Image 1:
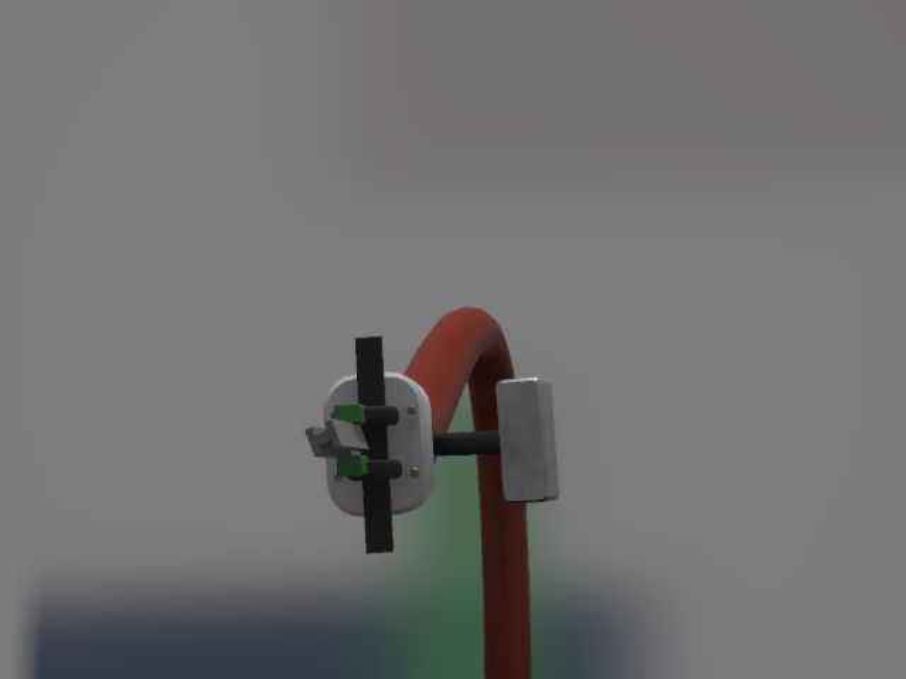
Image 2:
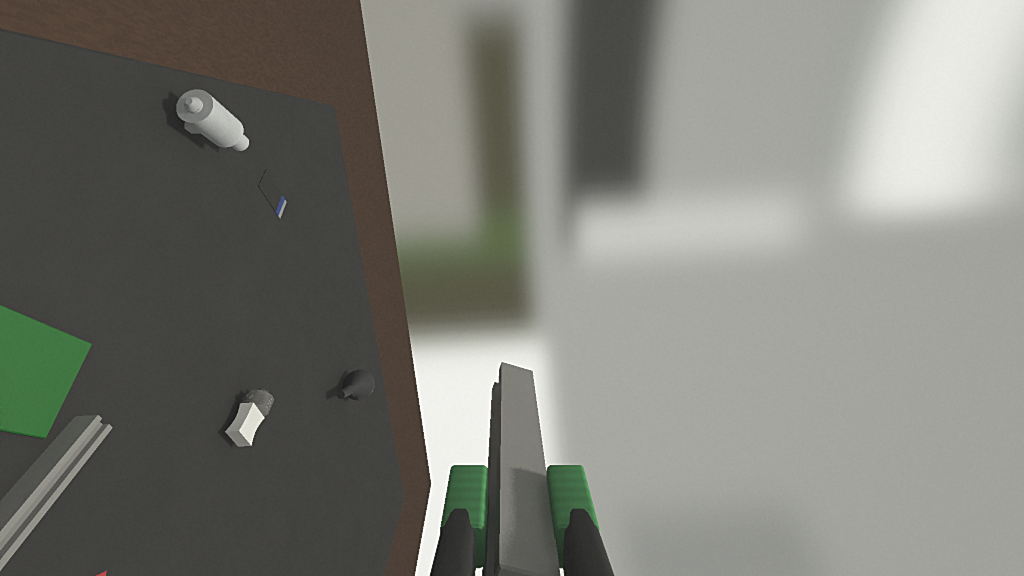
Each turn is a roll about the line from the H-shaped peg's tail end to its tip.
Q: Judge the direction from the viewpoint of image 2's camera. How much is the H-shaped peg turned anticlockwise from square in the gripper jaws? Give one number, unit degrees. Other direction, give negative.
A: -18.0
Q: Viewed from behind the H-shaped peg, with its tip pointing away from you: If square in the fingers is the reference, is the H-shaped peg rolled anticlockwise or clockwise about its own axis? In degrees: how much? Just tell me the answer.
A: 18.0° clockwise
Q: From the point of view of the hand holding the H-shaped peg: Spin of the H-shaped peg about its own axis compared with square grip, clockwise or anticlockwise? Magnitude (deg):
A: 18.0° clockwise
